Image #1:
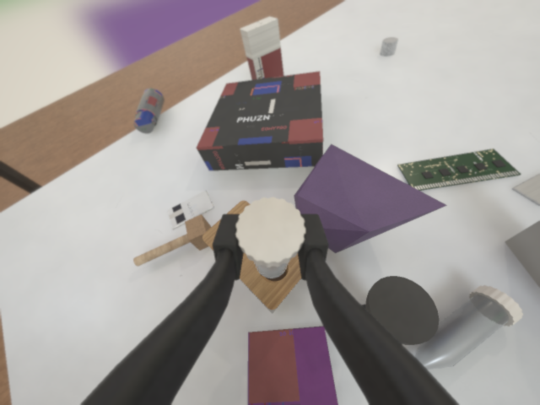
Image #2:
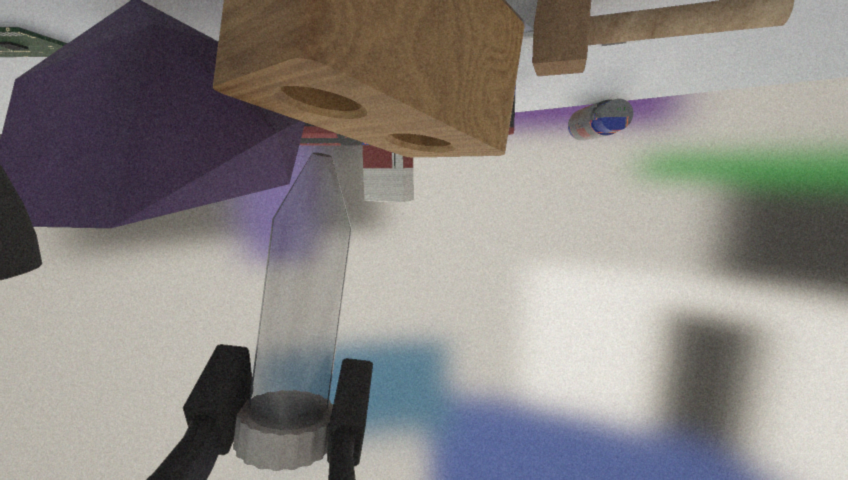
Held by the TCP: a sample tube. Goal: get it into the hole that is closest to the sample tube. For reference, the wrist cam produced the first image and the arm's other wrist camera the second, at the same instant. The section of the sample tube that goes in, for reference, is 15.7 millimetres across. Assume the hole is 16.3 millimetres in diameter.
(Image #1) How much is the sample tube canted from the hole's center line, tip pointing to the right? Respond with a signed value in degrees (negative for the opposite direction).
0
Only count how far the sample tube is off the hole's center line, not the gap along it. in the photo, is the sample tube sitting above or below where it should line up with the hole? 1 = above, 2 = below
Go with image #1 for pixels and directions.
2
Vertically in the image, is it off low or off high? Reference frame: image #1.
Low
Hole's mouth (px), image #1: [274, 266]
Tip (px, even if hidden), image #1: [271, 266]
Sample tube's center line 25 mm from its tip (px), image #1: [271, 255]
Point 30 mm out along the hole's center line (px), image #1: [275, 254]
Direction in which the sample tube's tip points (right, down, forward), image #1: [0.01, 0.45, 0.89]
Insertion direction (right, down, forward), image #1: [0.00, 0.45, 0.89]
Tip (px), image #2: [322, 154]
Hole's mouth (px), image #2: [321, 104]
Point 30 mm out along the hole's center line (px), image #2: [301, 248]
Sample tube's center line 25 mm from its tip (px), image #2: [306, 276]
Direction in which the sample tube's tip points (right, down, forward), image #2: [0.14, -0.99, -0.03]
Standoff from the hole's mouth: 10 mm
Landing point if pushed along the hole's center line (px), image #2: [329, 102]
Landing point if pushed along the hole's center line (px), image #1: [271, 269]
